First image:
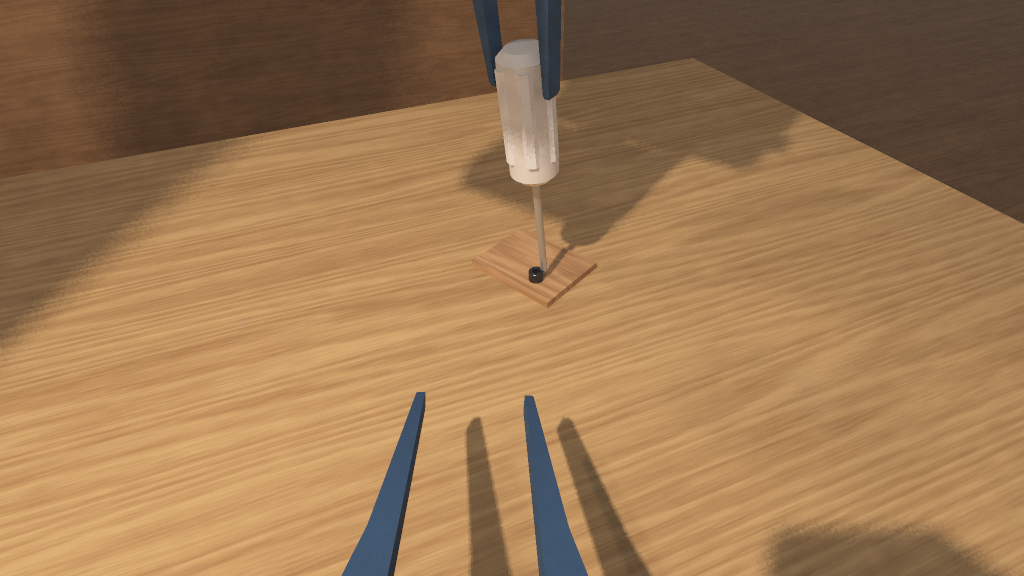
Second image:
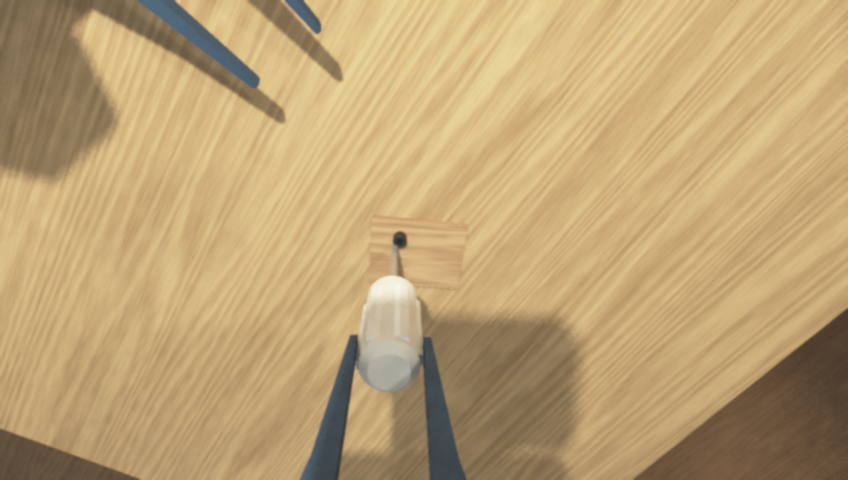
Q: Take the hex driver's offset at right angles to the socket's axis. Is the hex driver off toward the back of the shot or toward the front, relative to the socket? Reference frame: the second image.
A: Toward the back
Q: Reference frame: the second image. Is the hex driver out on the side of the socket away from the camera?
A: Yes
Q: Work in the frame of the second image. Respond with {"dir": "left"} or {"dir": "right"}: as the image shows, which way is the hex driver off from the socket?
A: {"dir": "left"}
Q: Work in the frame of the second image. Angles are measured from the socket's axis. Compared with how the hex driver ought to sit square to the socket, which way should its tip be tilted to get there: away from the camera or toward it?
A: Toward it
